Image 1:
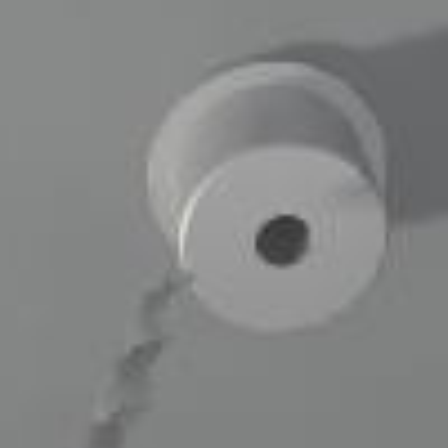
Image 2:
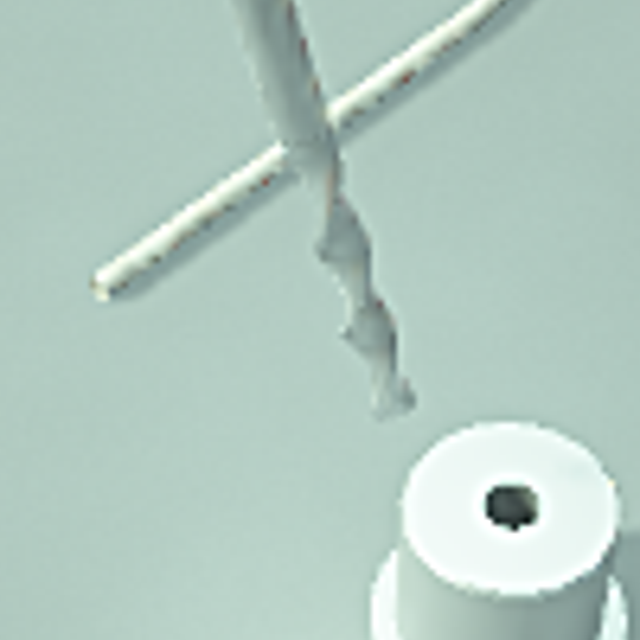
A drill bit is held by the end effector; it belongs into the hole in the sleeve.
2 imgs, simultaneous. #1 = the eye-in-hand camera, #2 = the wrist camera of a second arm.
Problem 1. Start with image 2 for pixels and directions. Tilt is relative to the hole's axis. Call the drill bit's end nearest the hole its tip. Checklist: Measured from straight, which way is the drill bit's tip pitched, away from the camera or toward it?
The tip is pitched 3.7° away from the camera.
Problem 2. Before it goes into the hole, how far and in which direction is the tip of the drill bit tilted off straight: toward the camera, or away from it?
3.7° away from the camera
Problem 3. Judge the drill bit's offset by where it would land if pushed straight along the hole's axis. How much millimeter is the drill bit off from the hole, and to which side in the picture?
10 mm to the left
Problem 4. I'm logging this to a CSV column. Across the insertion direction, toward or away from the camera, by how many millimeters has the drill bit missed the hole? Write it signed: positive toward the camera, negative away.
-1
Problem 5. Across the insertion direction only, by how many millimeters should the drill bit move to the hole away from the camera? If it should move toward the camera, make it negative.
-1 mm
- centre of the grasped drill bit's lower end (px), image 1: (172, 280)
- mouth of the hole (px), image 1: (283, 241)
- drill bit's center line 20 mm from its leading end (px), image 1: (120, 413)
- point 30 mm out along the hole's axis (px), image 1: (330, 416)
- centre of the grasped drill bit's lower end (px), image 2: (393, 409)
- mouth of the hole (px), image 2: (512, 505)
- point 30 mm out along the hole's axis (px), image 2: (546, 241)
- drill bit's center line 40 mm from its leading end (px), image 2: (269, 27)
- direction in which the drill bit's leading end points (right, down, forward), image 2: [0.20, 0.52, 0.83]
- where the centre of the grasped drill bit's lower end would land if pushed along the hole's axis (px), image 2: (389, 486)
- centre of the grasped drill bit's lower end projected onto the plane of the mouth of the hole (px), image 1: (166, 232)
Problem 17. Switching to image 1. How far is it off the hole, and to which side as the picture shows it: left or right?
9 mm to the left
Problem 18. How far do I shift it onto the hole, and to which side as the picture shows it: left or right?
9 mm to the right
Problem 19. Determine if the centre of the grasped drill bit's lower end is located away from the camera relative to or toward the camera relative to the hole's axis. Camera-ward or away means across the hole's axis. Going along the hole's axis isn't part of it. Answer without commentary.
toward
